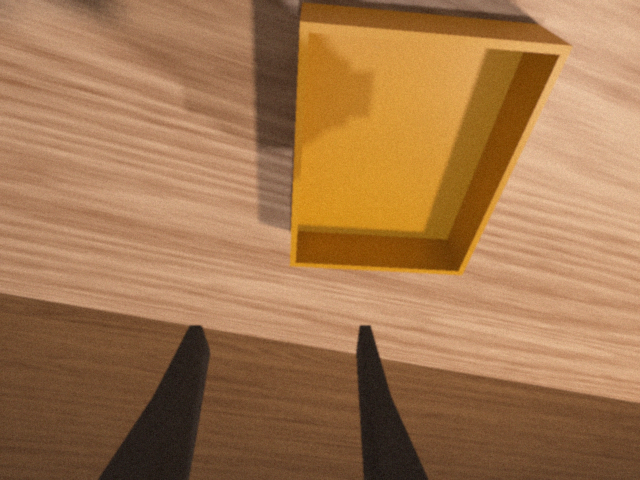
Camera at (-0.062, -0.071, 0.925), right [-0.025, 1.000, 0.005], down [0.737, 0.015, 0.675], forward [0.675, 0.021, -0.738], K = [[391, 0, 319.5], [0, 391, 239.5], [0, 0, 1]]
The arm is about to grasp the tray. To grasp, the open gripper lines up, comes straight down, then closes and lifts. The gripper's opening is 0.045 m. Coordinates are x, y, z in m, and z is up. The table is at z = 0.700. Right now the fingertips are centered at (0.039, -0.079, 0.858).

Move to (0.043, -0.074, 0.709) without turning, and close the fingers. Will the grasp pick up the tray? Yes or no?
Yes

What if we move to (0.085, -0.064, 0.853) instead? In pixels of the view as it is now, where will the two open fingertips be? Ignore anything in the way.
(269, 393) and (385, 393)

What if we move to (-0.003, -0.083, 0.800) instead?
(210, 118) and (345, 119)

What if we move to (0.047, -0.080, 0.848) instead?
(215, 324) and (351, 324)

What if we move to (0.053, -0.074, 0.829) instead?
(241, 293) and (360, 293)

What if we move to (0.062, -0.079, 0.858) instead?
(217, 376) and (351, 376)

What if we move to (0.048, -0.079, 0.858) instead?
(211, 354) and (355, 354)
